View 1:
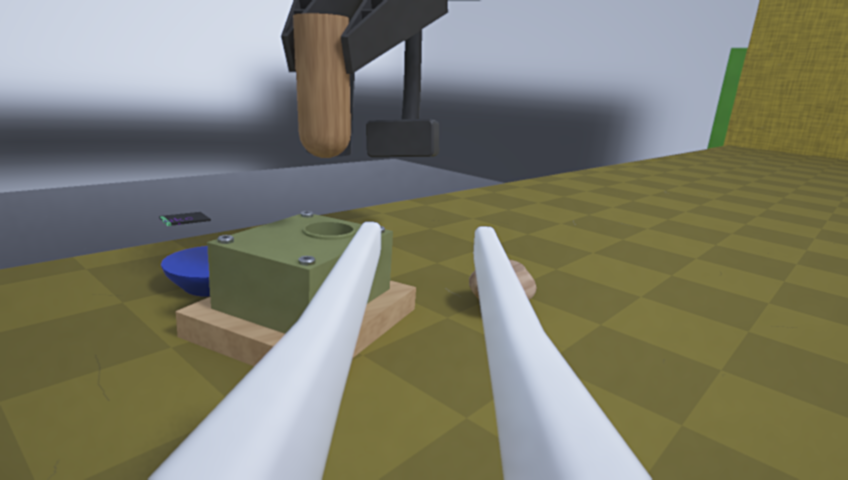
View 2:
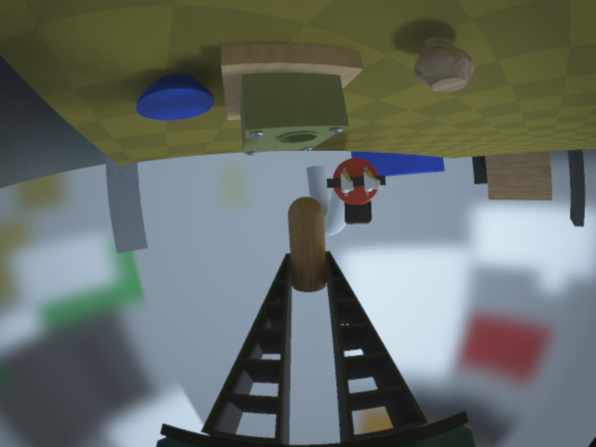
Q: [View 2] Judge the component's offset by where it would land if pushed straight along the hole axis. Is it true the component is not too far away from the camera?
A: No
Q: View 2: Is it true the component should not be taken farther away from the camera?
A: Yes
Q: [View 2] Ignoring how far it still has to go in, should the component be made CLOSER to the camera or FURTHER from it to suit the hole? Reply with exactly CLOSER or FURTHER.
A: CLOSER
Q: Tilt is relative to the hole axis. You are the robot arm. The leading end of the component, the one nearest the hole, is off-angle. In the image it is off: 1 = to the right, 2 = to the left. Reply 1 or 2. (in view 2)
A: 1
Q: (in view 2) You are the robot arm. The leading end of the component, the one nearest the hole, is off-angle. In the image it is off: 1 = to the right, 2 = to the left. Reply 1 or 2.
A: 1
